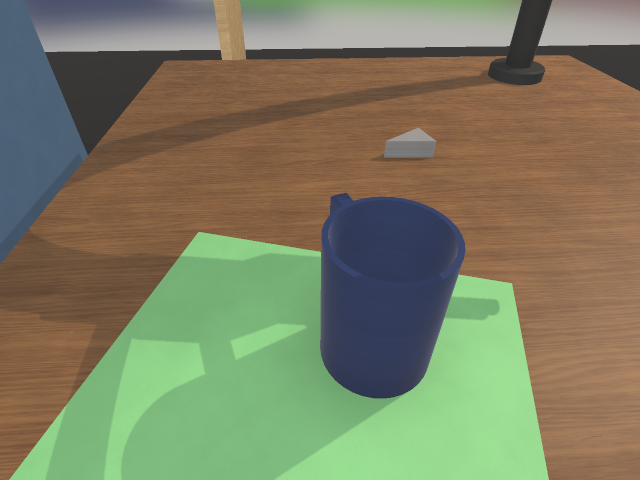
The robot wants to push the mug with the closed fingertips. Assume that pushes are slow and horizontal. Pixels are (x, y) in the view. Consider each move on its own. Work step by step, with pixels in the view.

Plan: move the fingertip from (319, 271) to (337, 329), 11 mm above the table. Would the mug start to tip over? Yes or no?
Center of mass: (375, 298)
The push is 11 mm up, and the edge of the base is 42 mm past the center of mass.
Tipping takes table friction over about 3.8, and most tables have less.
Answer: No

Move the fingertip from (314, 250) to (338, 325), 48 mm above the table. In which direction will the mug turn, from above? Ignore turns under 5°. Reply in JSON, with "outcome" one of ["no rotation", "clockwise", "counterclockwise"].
Center of mass: (375, 298)
Looking along the push, its line passes 29 mm right of the center of mass.
Pushing on the right turns it counterclockwise.
Answer: {"outcome": "counterclockwise"}
